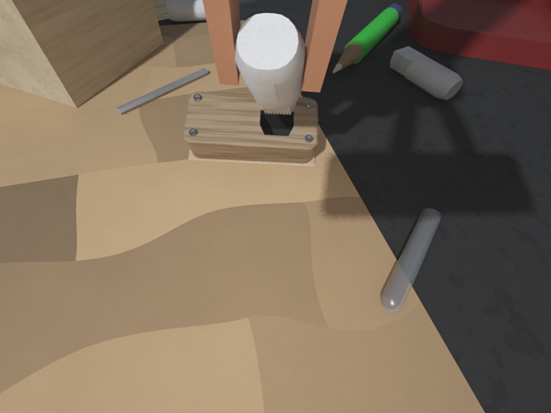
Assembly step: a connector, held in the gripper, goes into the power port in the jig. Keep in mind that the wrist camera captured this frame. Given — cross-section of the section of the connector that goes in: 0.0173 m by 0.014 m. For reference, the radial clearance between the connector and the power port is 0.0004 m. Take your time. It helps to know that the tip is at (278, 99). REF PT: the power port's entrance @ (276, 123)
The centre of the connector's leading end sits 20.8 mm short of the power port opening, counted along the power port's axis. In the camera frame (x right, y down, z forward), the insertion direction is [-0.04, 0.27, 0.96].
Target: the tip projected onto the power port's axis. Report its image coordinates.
(279, 98)

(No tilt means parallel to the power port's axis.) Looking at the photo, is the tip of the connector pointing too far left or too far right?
It's pointing too far right.

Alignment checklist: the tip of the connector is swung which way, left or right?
right

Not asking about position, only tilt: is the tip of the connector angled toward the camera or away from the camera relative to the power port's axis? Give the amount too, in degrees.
away, 22°

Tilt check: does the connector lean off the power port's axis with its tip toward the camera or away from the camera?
away

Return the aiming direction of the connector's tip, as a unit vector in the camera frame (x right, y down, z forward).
[0.07, -0.10, 0.99]

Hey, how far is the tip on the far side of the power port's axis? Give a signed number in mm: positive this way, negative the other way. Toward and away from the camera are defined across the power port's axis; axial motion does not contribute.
0

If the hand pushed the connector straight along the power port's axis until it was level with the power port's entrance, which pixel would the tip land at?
(276, 123)

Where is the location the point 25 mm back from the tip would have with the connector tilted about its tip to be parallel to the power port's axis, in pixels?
(282, 58)
